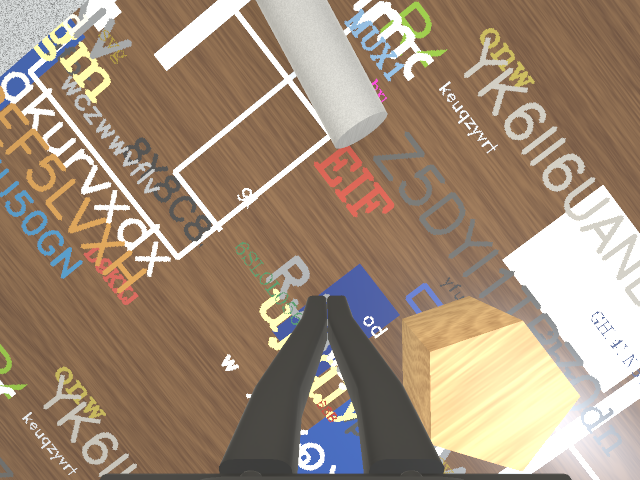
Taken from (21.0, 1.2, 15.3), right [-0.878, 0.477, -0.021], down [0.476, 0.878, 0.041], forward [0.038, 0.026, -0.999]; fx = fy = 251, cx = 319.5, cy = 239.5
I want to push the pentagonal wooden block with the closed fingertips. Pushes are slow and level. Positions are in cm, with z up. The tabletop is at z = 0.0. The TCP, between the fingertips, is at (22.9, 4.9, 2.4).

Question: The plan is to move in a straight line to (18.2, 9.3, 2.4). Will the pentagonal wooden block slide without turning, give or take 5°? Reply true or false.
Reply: false

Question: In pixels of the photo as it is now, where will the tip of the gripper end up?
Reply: (447, 341)
